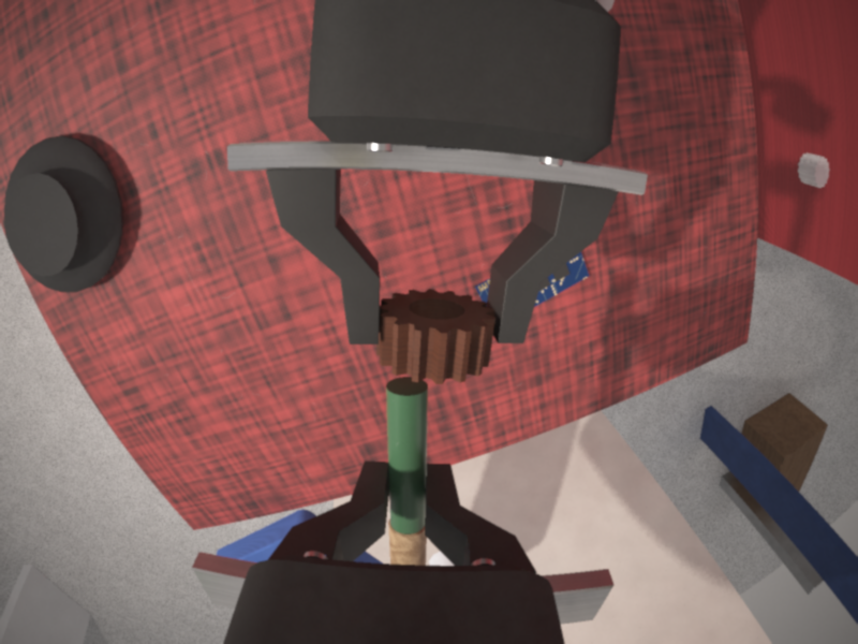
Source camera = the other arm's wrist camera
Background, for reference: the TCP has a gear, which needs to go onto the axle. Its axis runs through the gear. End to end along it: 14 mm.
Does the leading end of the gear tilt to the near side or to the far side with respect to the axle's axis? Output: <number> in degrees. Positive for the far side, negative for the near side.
4
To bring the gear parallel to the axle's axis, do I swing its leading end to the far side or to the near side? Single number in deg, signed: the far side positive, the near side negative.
-4
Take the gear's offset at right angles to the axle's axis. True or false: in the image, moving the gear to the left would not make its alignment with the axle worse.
True
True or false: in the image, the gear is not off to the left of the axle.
True
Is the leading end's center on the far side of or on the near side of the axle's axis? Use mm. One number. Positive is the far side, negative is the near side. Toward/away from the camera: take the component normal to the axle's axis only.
1.7
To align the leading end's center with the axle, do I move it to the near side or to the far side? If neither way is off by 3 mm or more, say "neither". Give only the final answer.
neither
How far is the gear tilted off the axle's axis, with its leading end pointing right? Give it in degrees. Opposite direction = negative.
-2
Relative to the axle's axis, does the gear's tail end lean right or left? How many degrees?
2° right
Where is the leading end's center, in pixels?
[433, 354]
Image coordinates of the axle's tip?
[407, 385]
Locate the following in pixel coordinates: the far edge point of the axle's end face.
[407, 376]
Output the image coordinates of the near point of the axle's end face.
[406, 395]
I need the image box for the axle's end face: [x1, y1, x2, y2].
[386, 376, 428, 395]
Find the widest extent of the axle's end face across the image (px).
42
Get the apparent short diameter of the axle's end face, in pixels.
19
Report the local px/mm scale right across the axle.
3.6
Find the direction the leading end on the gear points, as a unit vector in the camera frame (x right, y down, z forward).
[-0.06, 0.92, 0.39]
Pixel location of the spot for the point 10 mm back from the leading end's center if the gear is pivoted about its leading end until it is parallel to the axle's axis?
[434, 320]
